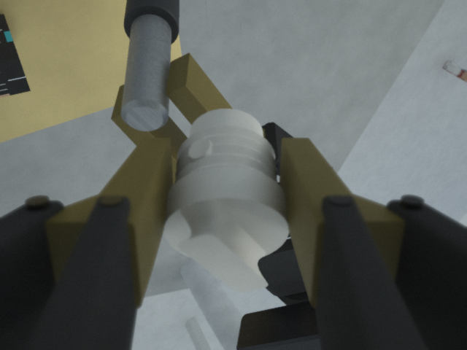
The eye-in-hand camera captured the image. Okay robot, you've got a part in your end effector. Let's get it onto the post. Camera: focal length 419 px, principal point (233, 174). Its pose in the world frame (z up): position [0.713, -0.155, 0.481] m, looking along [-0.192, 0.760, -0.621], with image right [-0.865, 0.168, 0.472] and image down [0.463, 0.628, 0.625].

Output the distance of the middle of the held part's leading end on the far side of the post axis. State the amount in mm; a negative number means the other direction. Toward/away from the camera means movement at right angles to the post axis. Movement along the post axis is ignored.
-3.9

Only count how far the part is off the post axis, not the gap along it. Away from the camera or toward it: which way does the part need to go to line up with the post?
away

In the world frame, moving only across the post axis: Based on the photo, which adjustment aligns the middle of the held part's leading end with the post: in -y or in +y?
-y

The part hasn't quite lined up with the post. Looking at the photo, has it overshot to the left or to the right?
It has overshot to the right.

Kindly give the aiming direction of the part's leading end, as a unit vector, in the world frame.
[-0.47, -0.01, -0.88]

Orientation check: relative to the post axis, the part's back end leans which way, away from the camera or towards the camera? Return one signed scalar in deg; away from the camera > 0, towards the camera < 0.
-5

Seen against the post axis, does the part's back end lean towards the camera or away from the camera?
Towards

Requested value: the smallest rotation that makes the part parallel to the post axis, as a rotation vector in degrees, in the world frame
[-5, -2, 3]

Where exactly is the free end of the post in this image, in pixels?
(144, 119)

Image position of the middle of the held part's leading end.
(226, 135)

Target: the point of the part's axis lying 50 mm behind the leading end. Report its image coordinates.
(226, 258)

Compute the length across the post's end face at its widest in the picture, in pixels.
37 px

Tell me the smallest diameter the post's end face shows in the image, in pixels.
24 px

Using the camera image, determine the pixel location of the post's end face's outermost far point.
(146, 131)

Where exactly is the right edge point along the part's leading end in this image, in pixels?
(262, 137)

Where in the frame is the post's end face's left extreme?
(126, 119)

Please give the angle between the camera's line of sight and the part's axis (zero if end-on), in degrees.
46°

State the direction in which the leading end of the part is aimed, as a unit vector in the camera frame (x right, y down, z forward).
[-0.01, -0.78, 0.63]

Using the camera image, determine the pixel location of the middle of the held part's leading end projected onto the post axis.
(143, 140)

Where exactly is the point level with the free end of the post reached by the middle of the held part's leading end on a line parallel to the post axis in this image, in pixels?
(224, 114)
